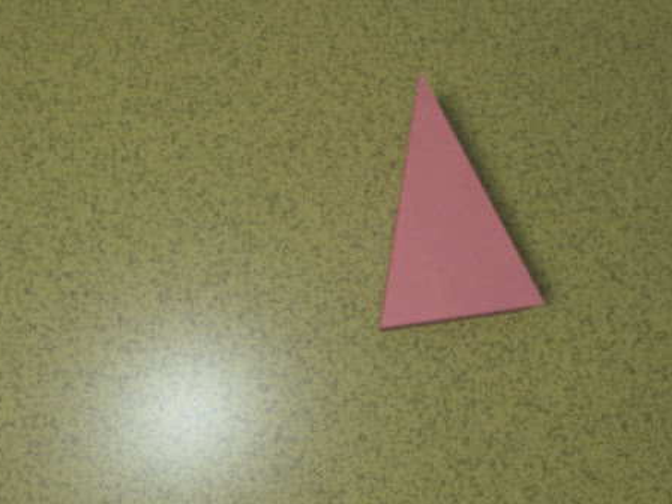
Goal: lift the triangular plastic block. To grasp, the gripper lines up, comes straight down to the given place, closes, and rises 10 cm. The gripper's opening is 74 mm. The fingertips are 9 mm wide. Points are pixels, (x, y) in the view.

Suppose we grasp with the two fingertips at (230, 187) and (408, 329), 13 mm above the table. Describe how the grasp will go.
A finger hits the triangular plastic block on the way in.
